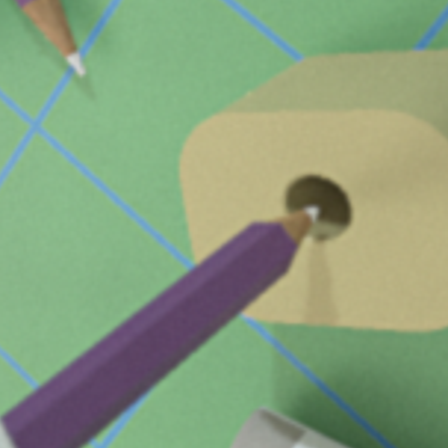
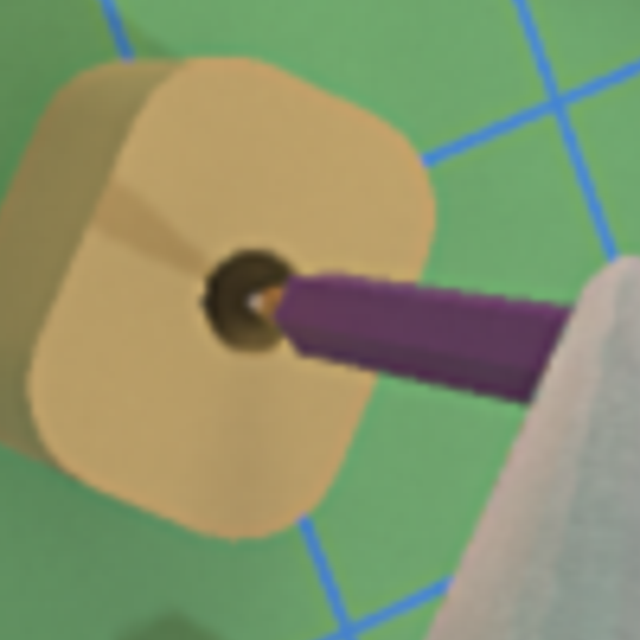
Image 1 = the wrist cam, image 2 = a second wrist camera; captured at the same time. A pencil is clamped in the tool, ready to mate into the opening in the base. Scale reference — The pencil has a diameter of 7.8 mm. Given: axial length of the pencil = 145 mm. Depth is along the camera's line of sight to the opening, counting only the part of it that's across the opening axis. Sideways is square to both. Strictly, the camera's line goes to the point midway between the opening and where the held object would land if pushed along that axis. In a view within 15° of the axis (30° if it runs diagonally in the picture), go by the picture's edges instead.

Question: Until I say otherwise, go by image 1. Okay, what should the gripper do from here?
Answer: It's lined up and straight, so slide it straight in.
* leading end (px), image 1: (315, 210)
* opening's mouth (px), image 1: (317, 208)
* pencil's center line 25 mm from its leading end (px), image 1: (235, 275)
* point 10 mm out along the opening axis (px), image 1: (287, 233)
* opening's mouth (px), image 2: (254, 301)
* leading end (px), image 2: (256, 302)
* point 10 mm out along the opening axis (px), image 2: (293, 309)
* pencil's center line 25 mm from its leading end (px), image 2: (361, 322)
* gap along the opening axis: 1 mm
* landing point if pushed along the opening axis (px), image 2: (254, 301)
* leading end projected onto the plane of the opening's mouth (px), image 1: (317, 208)
